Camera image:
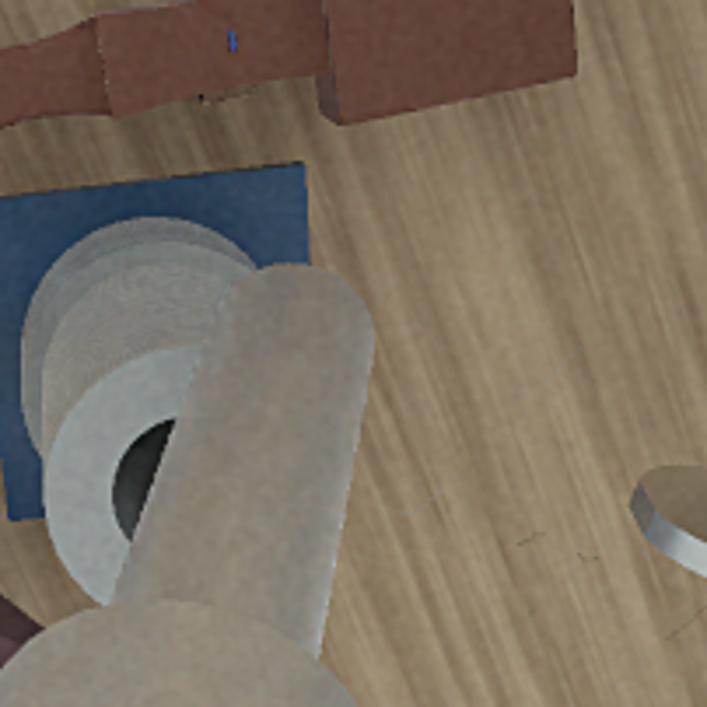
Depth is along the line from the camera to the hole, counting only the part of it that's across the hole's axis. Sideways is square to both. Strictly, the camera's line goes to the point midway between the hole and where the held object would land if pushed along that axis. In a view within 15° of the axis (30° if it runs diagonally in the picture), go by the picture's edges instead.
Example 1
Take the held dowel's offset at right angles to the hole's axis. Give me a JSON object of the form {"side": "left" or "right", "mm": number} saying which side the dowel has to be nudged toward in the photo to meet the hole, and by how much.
{"side": "left", "mm": 12}

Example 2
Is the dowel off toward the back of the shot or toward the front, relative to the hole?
Toward the front

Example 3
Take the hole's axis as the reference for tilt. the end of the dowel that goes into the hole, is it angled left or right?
right

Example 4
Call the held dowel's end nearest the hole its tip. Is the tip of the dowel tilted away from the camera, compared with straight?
No

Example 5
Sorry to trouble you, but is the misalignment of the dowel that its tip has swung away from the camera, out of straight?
No

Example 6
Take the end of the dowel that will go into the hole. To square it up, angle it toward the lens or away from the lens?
Away from the lens
